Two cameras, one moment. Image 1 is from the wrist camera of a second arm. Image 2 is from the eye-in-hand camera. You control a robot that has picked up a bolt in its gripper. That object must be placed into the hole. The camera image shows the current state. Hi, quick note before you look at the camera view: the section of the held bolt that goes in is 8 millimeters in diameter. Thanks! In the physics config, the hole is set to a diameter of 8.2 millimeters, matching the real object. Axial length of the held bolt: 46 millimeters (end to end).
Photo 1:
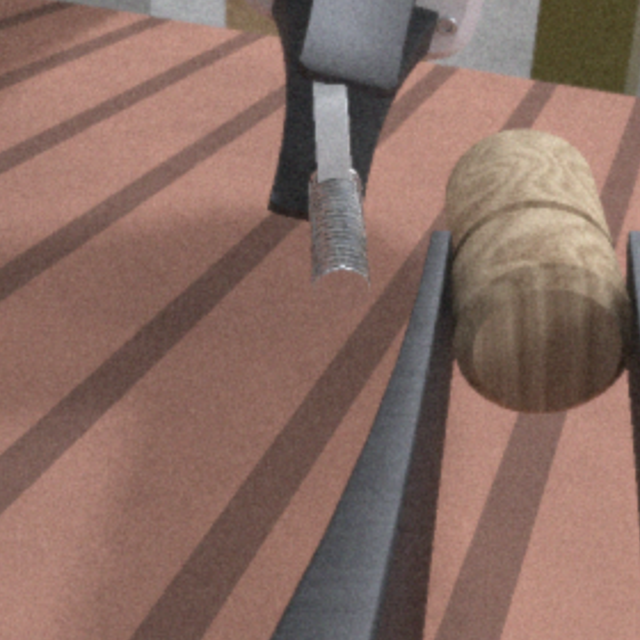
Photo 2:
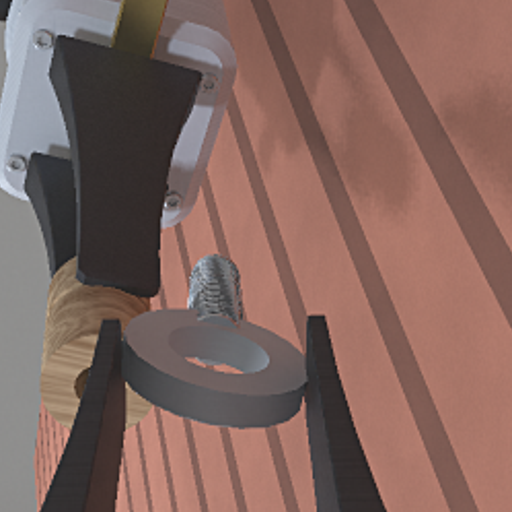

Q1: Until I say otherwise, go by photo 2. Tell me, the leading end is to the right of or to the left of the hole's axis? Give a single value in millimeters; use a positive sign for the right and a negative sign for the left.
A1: 20
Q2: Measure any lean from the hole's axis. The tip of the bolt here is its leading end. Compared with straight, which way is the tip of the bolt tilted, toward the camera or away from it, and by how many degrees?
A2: Away from the camera, 6°
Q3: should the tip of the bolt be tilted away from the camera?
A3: no
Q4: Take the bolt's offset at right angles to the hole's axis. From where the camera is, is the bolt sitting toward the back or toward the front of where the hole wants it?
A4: front
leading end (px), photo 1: [341, 291]
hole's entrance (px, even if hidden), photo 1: [520, 197]
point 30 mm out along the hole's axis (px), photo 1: [503, 103]
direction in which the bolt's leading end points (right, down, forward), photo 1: [0.17, 0.61, -0.77]
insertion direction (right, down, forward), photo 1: [0.10, 0.51, -0.85]
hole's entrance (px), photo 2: [99, 386]
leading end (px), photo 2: [215, 277]
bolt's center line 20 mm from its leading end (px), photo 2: [214, 325]
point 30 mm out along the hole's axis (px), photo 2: [99, 498]
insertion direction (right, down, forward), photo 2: [-0.10, -0.47, 0.88]
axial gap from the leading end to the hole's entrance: 1 mm
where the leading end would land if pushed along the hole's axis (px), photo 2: [215, 275]
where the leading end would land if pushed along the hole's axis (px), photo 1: [341, 293]
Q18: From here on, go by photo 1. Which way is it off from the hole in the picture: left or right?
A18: Left
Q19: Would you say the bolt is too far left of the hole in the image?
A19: Yes
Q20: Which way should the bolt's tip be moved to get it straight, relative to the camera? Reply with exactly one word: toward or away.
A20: toward
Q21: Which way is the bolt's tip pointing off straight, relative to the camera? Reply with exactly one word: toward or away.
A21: away
